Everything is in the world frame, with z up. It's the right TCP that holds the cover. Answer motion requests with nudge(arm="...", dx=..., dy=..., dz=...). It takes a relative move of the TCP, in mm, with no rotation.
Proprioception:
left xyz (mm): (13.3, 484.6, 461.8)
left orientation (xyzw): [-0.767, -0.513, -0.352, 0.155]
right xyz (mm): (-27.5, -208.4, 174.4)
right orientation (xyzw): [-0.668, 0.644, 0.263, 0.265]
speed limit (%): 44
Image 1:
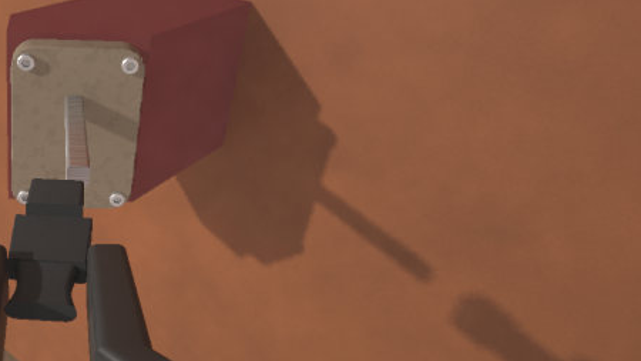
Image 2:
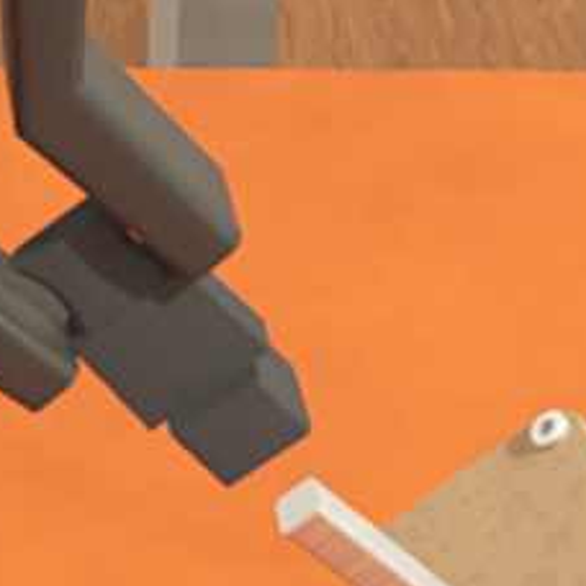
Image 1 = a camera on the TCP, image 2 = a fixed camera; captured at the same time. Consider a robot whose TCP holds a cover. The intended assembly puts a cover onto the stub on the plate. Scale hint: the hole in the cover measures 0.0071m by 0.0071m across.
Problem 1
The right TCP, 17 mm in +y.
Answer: nudge(arm="right", dx=0.0, dy=17.0, dz=0.0)
